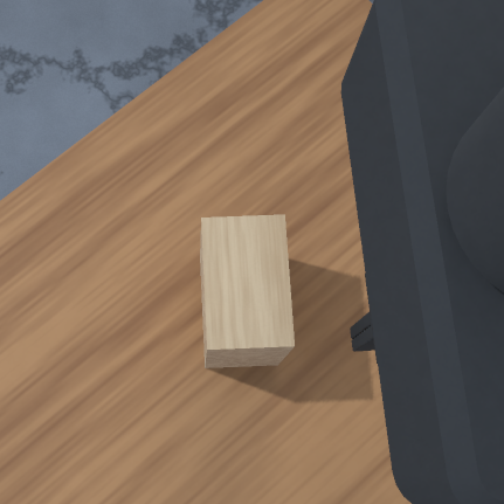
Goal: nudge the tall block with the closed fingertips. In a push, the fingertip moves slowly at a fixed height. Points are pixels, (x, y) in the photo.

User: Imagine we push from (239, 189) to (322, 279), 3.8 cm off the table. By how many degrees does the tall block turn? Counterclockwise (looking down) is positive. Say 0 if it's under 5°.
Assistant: -40
